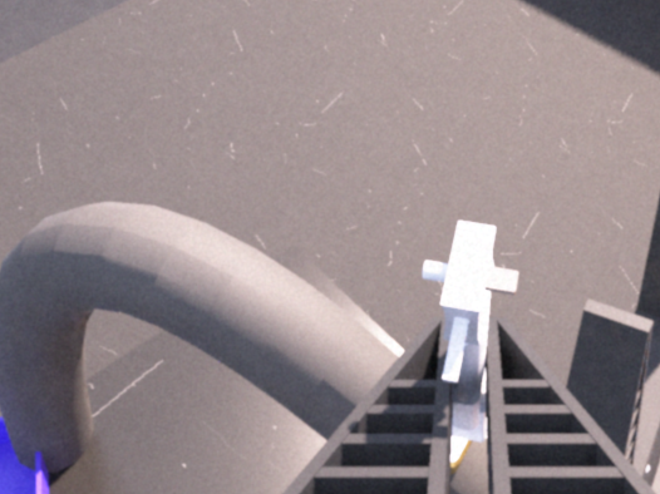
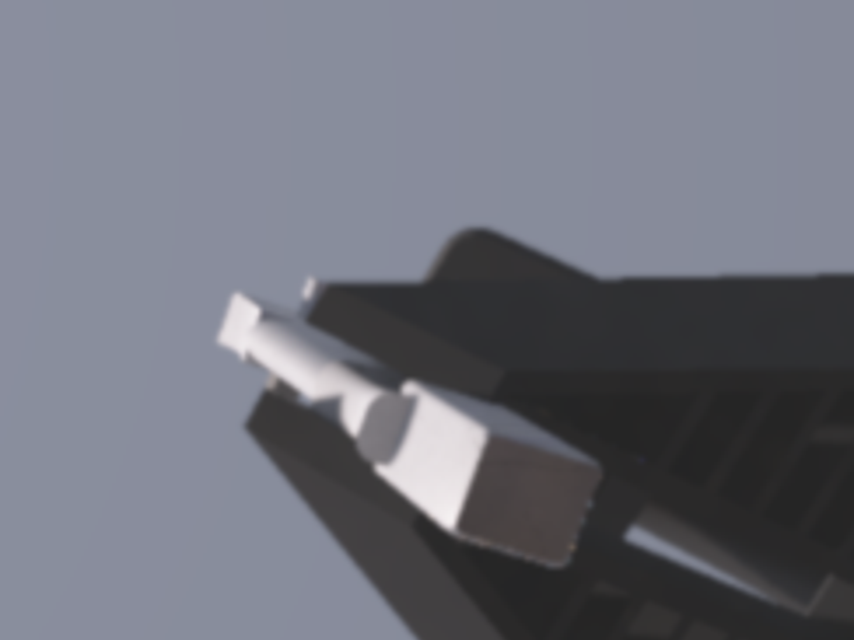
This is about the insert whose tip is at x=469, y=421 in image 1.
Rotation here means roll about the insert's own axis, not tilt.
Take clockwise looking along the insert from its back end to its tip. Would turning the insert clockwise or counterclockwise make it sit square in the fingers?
counterclockwise
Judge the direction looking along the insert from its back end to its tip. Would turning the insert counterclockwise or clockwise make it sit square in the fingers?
counterclockwise
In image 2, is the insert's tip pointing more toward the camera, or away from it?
toward
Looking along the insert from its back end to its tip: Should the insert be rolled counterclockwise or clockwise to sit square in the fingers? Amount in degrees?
10 deg counterclockwise
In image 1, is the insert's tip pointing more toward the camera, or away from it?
away
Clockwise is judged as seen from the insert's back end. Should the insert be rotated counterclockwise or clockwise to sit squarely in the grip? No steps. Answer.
counterclockwise
